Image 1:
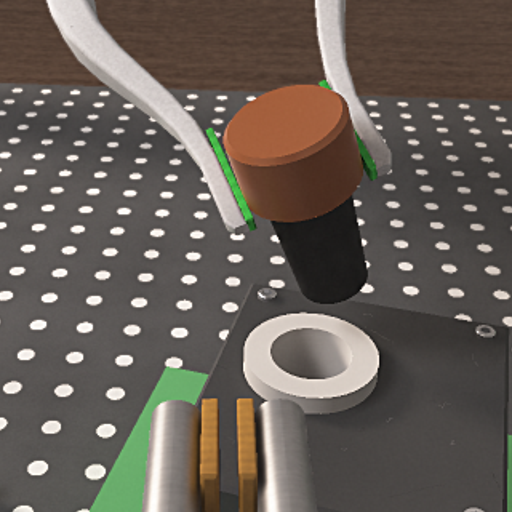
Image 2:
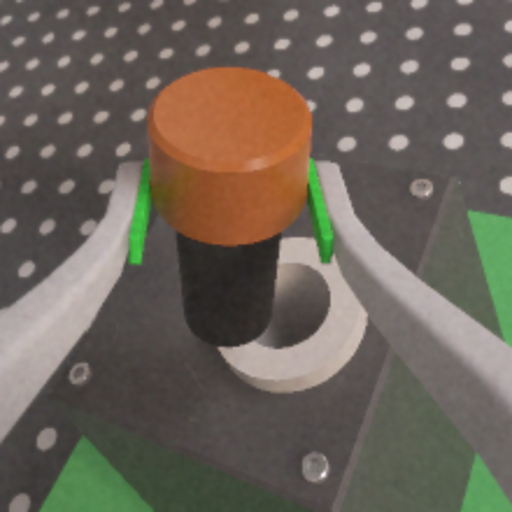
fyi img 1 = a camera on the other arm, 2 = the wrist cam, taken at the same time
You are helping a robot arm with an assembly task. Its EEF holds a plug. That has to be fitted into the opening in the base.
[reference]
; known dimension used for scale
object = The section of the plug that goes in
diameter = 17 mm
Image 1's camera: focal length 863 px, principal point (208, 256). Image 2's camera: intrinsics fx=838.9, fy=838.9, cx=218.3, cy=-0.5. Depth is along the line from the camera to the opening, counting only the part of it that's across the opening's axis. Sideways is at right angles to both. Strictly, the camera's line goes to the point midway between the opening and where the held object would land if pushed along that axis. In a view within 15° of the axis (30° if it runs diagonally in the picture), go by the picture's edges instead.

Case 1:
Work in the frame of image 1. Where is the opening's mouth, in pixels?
(311, 352)

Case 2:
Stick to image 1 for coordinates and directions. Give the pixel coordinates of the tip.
(333, 278)

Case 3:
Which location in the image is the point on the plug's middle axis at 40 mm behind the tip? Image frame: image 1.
(286, 129)

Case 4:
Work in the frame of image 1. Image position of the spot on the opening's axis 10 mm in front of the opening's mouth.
(314, 314)

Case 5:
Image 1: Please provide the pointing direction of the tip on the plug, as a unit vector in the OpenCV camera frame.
[0.31, 0.70, 0.64]

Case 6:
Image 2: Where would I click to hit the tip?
(227, 309)

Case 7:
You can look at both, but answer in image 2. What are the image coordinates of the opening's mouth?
(284, 303)

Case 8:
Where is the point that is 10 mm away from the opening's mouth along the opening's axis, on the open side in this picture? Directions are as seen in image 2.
(267, 272)

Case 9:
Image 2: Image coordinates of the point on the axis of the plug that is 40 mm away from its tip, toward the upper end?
(229, 123)

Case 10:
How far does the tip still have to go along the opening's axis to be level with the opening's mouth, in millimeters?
13.2 mm

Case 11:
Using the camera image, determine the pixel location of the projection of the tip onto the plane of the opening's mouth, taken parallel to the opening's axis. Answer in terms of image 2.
(252, 350)

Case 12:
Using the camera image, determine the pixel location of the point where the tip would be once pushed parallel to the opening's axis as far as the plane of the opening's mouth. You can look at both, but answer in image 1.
(328, 327)

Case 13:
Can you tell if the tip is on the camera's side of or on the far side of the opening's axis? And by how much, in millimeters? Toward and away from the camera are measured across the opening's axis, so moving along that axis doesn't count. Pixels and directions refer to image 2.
Camera's side, 4.6 mm

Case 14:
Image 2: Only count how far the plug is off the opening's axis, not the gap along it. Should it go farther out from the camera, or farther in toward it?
Farther out from the camera, 4.6 mm.

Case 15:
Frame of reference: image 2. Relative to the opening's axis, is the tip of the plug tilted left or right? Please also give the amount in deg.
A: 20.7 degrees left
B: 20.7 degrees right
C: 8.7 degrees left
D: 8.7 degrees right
A

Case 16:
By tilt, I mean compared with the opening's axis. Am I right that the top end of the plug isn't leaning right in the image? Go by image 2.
No
